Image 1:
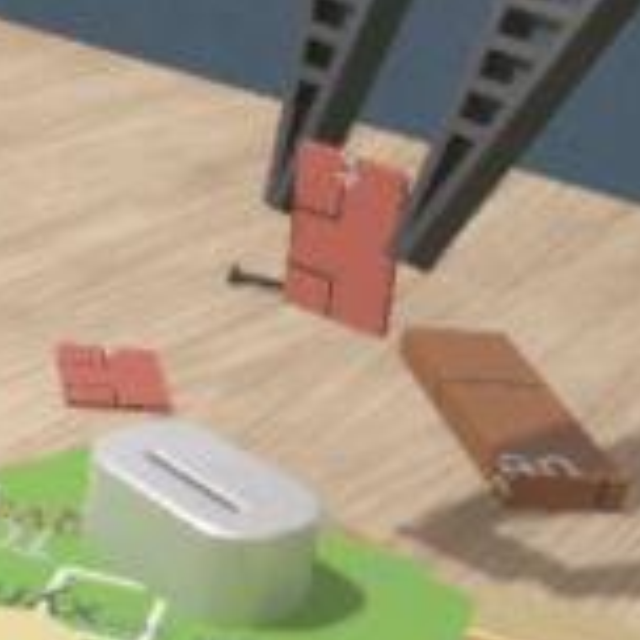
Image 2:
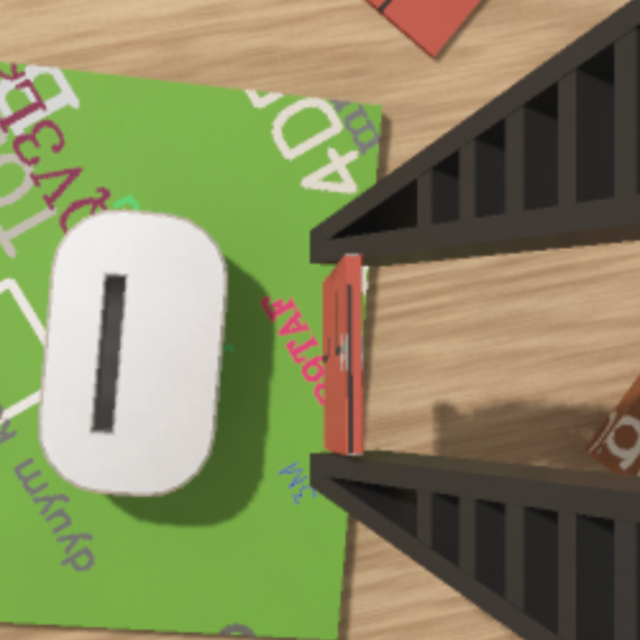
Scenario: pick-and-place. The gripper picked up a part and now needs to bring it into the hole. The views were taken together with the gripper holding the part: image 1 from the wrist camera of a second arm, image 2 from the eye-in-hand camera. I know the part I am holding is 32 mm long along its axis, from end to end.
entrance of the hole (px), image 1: [192, 480]
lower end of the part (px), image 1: [333, 319]
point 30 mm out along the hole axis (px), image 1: [215, 329]
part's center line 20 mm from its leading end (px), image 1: [346, 218]
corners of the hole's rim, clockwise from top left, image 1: [141, 453], [153, 450], [245, 507], [233, 511]
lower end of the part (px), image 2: [330, 365]
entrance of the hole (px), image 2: [109, 353]
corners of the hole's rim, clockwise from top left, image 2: [105, 274], [126, 276], [112, 432], [92, 431]
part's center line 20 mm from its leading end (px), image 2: [344, 359]
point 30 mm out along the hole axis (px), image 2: [96, 352]
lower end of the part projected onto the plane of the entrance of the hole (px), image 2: [313, 364]
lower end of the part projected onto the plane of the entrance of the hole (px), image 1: [310, 441]
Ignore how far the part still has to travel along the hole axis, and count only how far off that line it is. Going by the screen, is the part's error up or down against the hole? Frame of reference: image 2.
The error is down on the screen.
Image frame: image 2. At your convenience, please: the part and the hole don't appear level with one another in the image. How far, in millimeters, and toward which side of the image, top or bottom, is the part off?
Toward the bottom, 1.7 mm
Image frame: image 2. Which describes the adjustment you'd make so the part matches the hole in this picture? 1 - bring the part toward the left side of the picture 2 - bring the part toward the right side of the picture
1
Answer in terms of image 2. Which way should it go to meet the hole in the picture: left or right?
Left
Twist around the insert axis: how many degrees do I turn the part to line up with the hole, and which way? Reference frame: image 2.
5°, clockwise
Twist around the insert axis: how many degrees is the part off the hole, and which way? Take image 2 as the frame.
5°, counterclockwise
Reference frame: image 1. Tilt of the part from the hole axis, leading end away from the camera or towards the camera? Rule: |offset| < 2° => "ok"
ok
